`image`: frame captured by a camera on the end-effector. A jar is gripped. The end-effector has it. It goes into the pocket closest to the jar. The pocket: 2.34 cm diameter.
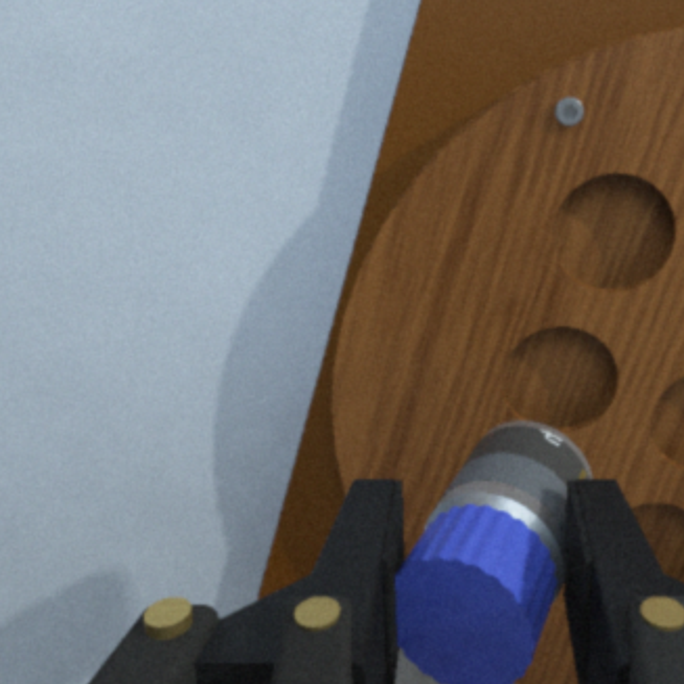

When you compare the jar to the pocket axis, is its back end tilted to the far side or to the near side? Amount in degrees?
3.9 degrees to the near side
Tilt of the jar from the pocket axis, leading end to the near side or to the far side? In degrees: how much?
3.9 degrees to the far side
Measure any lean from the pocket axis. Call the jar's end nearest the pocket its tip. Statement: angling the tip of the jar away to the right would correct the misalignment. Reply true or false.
false
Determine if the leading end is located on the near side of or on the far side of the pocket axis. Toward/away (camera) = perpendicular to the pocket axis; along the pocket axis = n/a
far side
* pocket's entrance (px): [559, 380]
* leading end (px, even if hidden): [533, 472]
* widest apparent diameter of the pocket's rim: 117 px
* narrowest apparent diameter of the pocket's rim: 106 px
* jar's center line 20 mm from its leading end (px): [499, 542]
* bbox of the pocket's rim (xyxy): [501, 326, 618, 433]
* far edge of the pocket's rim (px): [569, 432]
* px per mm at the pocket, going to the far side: 4.6
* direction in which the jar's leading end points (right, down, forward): [0.32, -0.27, 0.91]
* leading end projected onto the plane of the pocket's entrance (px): [523, 393]
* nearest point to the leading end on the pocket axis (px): [578, 457]
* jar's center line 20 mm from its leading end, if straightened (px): [544, 547]
